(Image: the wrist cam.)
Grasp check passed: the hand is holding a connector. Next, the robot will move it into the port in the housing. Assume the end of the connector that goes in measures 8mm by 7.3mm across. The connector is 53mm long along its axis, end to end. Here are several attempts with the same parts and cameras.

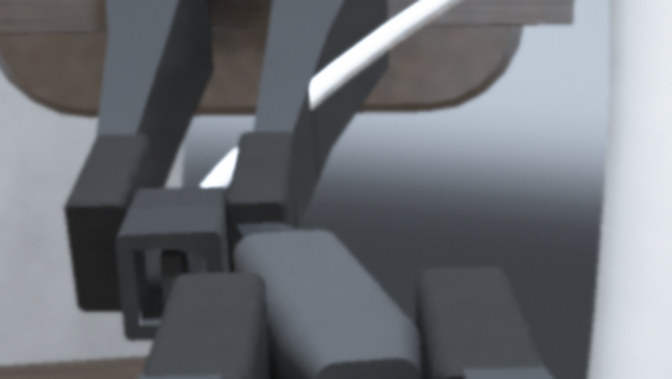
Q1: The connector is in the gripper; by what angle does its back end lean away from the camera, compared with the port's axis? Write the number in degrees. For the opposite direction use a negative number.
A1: -3.9
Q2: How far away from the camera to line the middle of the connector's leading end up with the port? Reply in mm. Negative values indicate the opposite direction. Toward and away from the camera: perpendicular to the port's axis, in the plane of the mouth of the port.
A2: 5.8
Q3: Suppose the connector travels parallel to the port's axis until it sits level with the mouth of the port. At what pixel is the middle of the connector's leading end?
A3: (273, 248)
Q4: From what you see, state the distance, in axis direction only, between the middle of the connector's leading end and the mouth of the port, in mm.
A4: 5.1

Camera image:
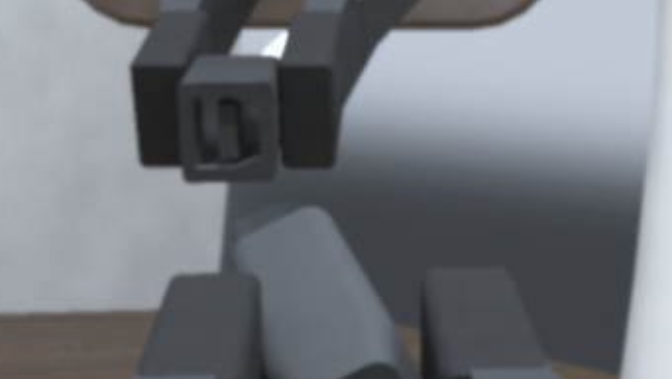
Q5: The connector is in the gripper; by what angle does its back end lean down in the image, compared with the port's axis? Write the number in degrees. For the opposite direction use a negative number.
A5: -0.3
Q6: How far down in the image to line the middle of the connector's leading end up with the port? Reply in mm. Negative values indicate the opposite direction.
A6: -6.4
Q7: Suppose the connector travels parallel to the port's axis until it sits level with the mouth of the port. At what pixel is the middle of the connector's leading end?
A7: (288, 185)
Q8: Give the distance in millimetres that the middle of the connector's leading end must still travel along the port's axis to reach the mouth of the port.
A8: Can't tell exactly from nearly end-on: roughly 21 to 40 mm. A look from the side would help.

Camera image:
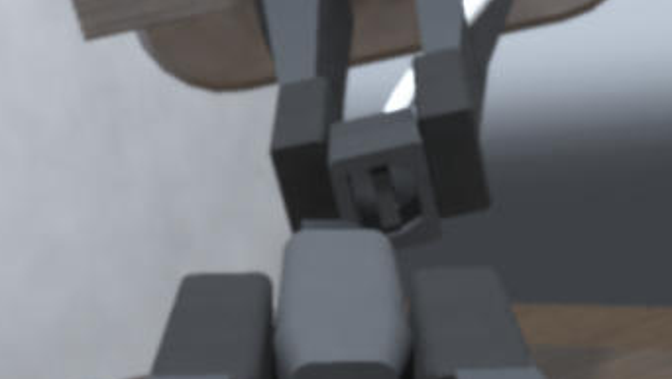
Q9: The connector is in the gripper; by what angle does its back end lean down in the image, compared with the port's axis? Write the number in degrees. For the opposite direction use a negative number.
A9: -3.4
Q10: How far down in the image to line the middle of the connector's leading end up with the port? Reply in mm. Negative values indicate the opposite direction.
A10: -1.9
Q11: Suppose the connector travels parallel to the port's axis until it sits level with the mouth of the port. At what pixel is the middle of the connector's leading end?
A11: (336, 217)
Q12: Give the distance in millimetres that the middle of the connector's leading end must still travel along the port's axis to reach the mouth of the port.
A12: Can't tell exactly from nearly end-on: roughly 13 to 31 mm. A look from the side would help.

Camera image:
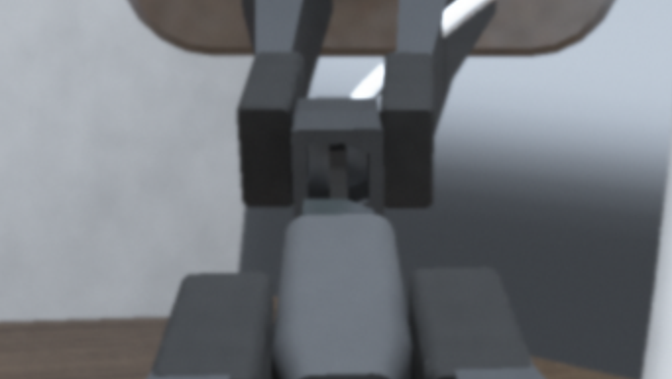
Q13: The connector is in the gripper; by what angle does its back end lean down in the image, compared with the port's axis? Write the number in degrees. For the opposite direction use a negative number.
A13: 0.0
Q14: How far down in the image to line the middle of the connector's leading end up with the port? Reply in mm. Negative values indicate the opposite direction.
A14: 0.0
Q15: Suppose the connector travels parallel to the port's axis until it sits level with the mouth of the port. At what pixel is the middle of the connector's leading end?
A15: (338, 177)
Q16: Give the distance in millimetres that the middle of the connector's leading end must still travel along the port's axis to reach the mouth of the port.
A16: Can't tell exactly from nearly end-on: roughly 24 to 43 mm. A look from the side would help.
